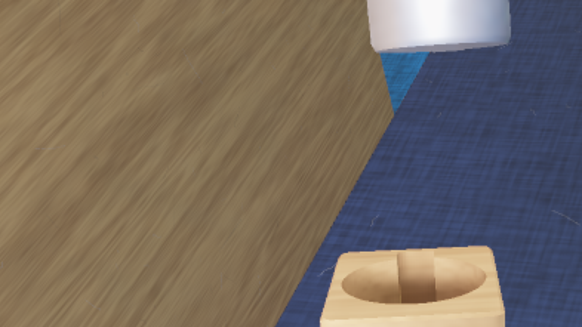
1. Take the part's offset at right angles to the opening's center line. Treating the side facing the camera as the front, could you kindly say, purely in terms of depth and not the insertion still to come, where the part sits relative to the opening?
Behind it

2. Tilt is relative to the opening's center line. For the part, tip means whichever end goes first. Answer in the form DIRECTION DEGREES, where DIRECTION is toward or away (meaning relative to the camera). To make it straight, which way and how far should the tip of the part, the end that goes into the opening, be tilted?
away 8

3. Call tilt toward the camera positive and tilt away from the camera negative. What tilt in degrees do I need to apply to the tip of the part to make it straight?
-8°

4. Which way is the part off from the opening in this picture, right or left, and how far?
Right, 5.0 mm

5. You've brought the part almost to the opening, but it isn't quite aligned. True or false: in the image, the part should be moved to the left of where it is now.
True

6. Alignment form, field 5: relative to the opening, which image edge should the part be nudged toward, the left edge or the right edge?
Left edge
